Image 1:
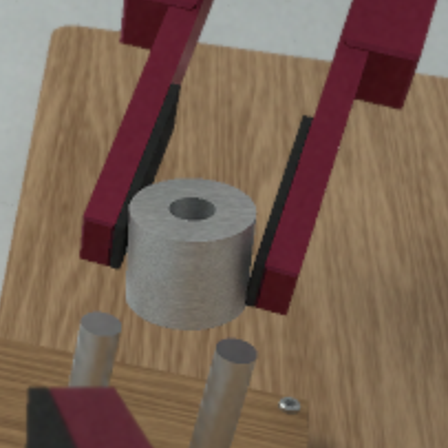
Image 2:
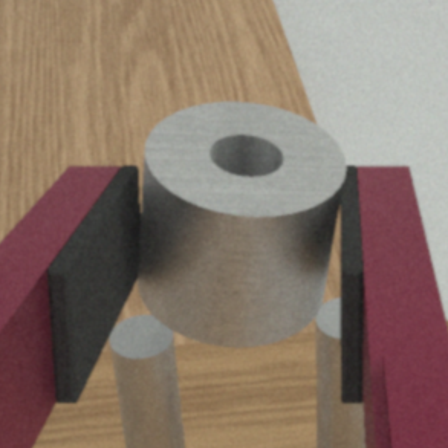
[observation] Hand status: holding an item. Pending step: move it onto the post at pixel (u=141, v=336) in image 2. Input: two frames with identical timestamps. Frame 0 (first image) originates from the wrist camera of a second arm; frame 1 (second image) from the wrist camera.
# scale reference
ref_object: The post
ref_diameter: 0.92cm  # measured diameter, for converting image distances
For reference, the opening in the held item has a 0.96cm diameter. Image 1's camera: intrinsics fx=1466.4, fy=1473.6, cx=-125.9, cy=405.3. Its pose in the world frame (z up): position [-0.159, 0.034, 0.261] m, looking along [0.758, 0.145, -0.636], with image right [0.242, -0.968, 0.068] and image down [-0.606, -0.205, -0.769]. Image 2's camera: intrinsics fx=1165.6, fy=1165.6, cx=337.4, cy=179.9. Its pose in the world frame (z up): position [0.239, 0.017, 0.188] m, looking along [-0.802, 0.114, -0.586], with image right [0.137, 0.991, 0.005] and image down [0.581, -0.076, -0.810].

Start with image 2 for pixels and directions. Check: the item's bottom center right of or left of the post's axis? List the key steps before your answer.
Bottom at (231, 284), post at (141, 336)
Gap along the axis ≈ 10.1 mm
Pushed straight on, it lands at (234, 336)
Its miss has a component of 92.9 px right
Scale that way ≈ 6.96 px/mm
Offset = 92.9 / 6.96 = 13.3 mm
Final answer: right
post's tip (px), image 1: (236, 351)
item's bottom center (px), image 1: (185, 297)
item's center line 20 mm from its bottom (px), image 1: (191, 216)
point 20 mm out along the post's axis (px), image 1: (257, 275)
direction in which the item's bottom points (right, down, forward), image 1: [0.06, 0.79, 0.61]
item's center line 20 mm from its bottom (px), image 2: (245, 167)
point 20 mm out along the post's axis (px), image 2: (127, 227)
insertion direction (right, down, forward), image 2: [-0.01, 0.81, 0.59]
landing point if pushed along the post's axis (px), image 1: (176, 334)
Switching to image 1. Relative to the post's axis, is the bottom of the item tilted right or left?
right
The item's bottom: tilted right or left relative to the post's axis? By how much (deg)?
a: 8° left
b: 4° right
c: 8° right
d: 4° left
c
